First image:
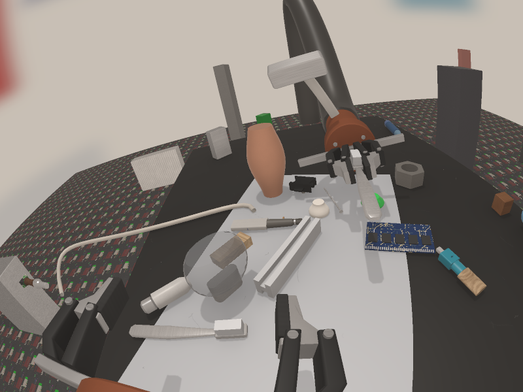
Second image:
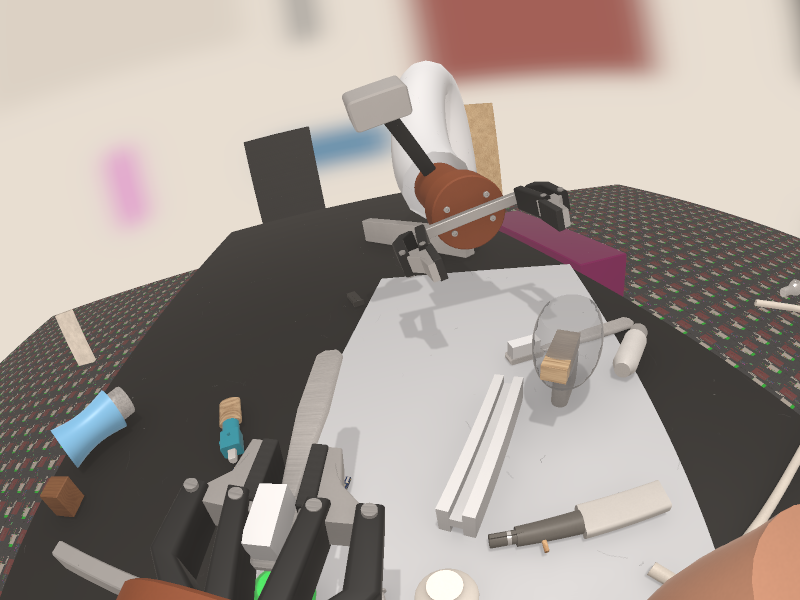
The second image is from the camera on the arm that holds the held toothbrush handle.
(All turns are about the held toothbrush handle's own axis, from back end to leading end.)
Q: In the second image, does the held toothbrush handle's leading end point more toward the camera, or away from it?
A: away
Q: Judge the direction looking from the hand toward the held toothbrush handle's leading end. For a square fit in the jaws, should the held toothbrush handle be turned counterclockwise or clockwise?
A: clockwise
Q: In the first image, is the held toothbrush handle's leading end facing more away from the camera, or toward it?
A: toward
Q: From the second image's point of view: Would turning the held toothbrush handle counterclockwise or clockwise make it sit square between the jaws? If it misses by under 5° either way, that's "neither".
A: clockwise
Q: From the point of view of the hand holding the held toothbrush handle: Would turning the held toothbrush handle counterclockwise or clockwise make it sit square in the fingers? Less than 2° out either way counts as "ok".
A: clockwise
